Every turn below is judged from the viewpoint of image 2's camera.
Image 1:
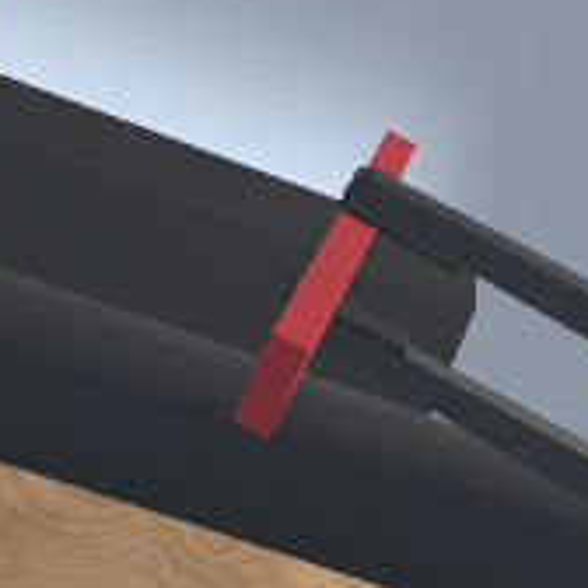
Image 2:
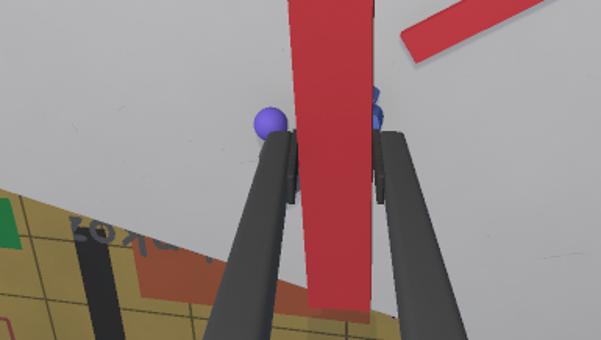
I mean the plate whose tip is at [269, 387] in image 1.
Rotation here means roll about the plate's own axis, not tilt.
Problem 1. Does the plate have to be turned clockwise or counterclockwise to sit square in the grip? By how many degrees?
6 degrees counterclockwise

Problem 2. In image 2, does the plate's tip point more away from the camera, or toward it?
away
